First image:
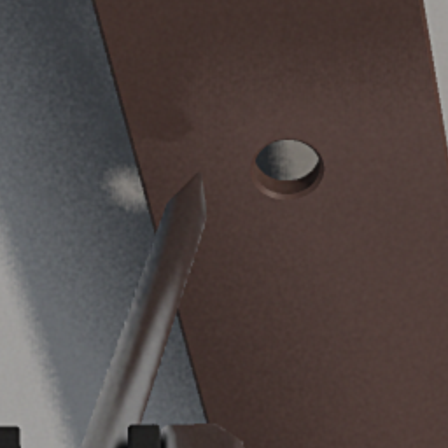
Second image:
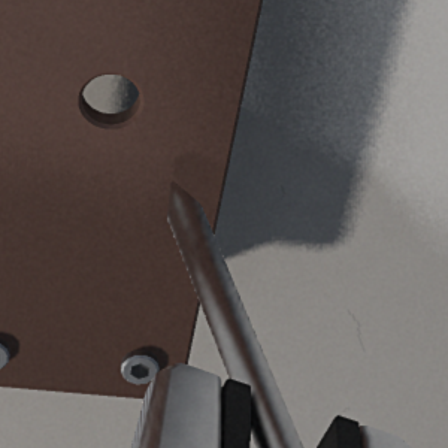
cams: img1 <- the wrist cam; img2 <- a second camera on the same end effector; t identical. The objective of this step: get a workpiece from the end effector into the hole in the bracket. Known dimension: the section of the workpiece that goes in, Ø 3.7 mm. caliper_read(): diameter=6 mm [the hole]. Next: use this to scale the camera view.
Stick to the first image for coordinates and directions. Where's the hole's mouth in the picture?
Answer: (287, 169)

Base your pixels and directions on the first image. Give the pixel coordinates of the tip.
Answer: (198, 174)

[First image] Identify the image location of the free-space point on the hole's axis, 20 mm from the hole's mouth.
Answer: (292, 307)

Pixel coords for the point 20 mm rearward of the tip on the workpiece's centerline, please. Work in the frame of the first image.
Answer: (148, 325)

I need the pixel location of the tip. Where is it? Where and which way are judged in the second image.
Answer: (172, 183)

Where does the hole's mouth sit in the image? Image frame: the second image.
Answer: (111, 101)

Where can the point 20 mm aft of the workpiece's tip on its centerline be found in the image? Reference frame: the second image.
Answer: (221, 303)

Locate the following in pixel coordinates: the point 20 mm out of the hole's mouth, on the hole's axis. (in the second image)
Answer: (111, 212)

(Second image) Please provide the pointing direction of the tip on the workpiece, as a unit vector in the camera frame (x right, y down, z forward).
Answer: [-0.29, -0.54, 0.79]

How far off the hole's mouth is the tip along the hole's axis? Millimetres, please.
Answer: 6.2 mm

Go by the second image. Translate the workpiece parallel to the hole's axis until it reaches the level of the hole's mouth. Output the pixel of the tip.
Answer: (170, 150)

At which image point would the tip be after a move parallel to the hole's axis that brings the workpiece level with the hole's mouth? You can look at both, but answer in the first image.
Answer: (200, 135)

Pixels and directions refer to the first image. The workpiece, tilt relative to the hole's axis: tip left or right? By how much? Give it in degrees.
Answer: 11° right

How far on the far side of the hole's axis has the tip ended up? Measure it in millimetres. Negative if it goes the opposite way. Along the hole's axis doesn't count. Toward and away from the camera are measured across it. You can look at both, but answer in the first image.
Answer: -3.7

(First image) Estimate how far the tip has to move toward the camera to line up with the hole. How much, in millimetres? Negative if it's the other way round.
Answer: -3.7

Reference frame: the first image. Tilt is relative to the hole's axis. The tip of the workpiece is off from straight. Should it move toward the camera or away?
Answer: away

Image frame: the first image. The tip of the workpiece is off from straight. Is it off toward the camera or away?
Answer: toward

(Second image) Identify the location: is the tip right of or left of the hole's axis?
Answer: right

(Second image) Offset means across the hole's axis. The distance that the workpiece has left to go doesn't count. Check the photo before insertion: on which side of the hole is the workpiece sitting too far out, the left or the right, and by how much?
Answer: The right, 6.0 mm

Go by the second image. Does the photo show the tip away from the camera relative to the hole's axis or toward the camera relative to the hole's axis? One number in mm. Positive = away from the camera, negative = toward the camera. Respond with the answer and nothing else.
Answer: 6.2

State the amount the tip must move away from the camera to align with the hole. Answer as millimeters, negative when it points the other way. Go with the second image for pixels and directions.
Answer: -6.2
